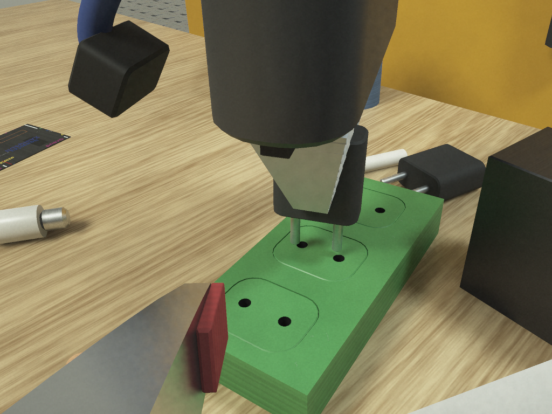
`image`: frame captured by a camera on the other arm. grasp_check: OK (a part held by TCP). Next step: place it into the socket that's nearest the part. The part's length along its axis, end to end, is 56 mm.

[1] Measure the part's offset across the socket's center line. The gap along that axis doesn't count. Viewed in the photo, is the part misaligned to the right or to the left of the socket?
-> Left
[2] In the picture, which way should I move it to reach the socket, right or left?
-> right
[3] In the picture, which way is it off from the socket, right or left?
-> left
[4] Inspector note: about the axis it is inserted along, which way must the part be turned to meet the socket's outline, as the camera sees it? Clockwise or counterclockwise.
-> clockwise
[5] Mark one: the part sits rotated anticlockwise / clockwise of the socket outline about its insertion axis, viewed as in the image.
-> anticlockwise
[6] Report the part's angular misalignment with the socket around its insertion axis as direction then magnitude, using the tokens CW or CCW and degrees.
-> CCW 17.0
